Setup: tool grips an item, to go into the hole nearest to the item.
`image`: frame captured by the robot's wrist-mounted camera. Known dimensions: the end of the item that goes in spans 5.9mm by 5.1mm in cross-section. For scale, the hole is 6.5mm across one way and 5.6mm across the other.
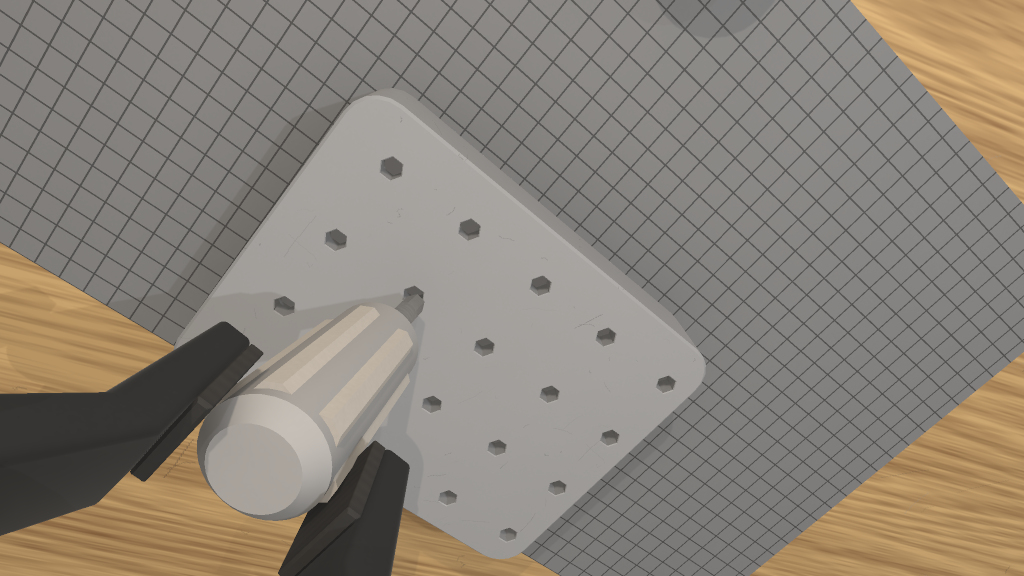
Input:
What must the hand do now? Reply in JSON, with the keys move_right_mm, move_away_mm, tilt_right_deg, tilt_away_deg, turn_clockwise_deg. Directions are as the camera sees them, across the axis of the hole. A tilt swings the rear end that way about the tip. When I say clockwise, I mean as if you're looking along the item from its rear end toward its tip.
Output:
{"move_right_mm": -1.1, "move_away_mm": 1.0, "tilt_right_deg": 10, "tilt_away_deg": 6, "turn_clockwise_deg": -4}
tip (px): [415, 303]
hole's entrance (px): [413, 296]
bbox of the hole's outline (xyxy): [403, 286, 423, 305]
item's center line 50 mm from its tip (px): [353, 366]
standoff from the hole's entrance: 6.8 mm
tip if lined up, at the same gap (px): [410, 305]
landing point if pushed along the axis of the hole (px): [417, 294]
